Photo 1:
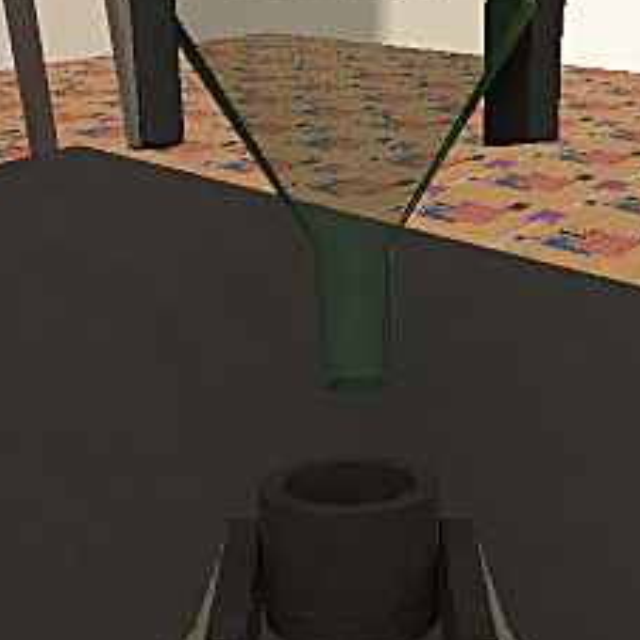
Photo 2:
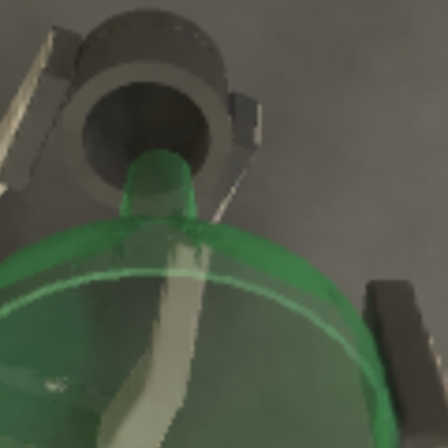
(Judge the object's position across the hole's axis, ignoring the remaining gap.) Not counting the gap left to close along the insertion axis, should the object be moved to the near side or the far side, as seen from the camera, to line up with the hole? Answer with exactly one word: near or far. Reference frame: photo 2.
far

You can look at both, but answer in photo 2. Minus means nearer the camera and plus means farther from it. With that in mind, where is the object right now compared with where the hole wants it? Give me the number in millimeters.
-1.7 mm

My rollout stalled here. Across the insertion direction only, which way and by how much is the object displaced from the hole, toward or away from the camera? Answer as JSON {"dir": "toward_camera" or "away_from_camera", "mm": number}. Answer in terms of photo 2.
{"dir": "toward_camera", "mm": 1.7}

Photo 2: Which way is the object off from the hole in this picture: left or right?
right
